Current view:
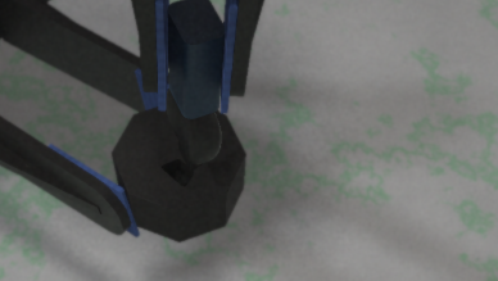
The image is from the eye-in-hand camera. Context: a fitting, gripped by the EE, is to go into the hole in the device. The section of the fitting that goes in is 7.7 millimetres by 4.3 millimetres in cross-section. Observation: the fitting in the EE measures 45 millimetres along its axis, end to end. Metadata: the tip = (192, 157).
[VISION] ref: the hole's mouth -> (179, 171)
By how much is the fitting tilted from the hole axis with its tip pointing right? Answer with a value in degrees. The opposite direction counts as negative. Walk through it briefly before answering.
Tip at (192, 157)
30 mm back along its center line: (194, 72)
If it were straight, that would be at (188, 72)
The difference has a component of 6.6 px right
At about 4.83 px/mm, that's 6.6 / 4.83 = 1.4 mm
Its rear end leans asin(1.4 / 30) = 3° that way, so its tip points left
Answer: -3
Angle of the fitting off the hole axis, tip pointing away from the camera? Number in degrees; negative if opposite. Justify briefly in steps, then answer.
If it were straight, the fitting would be seen about 35° from end-on
It's seen about 35° from end-on
Its rear end leans 35 - 35 = 0°
Answer: 0
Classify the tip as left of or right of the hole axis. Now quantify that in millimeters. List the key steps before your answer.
Tip at (192, 157), hole at (179, 171)
Gap along the axis ≈ 7.0 mm
Pushed straight in, it lands at (192, 174)
Its miss has a component of 13.1 px right
Scale that way ≈ 3.96 px/mm
Offset = 13.1 / 3.96 = 3.3 mm
Answer: Right, 3.3 mm
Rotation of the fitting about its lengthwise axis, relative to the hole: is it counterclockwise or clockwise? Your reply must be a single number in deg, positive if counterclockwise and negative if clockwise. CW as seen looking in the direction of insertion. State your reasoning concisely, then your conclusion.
Across its tip, its midline runs from (183, 160) to (200, 155)
Matched to the hole, that would run from (185, 162) to (198, 152)
So it's rolled about 21° clockwise
Answer: -21
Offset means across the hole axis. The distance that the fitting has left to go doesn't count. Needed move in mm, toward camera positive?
-1.0 mm
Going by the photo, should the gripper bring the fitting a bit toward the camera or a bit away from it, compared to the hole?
A bit away from the camera, 1.0 mm.
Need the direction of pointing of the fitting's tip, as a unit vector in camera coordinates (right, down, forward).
[-0.05, 0.39, 0.92]
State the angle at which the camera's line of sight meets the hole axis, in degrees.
34 deg
